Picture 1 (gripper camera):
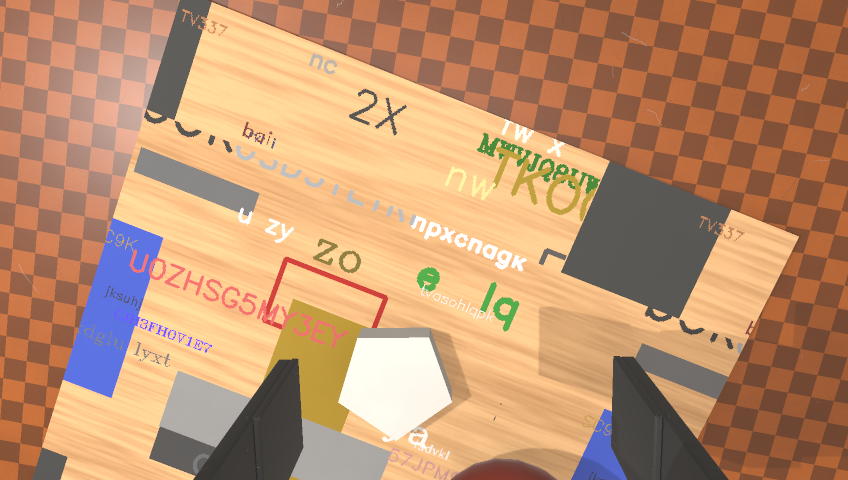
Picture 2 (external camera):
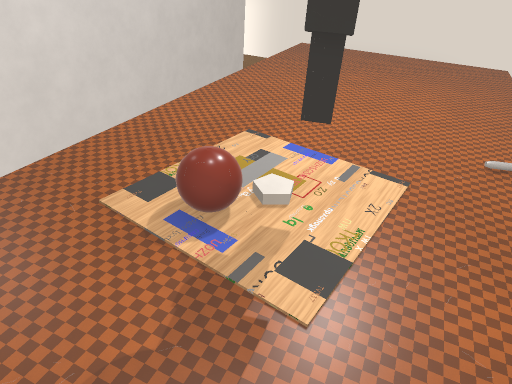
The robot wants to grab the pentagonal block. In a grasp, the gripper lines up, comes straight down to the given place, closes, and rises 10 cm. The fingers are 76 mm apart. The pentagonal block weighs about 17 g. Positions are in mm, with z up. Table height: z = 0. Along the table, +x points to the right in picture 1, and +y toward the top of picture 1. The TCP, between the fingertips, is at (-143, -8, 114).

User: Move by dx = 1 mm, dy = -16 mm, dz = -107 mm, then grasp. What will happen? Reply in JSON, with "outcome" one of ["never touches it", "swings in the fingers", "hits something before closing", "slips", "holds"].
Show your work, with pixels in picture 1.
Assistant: Open fingertips: (361, 333) and (549, 331)
Their height above the table: 7 mm
Way in: a finger hits the pentagonal block at (360, 364).
Answer: {"outcome": "hits something before closing"}

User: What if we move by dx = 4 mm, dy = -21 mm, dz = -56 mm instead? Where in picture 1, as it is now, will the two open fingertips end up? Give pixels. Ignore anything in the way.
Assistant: (352, 395) and (582, 393)

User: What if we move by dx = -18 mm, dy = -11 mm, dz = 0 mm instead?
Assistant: (233, 442) and (537, 441)

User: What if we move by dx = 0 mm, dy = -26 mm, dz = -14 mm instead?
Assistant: (315, 472) and (595, 471)

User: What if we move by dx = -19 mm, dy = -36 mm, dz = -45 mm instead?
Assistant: (276, 450) and (513, 449)

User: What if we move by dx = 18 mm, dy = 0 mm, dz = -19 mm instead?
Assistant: (380, 376) and (661, 374)

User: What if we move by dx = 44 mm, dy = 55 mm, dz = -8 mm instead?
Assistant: (481, 179) and (801, 173)

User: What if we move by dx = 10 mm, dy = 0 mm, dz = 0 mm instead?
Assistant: (341, 404) and (653, 402)

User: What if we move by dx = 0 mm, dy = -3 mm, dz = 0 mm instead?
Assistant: (301, 415) and (611, 414)
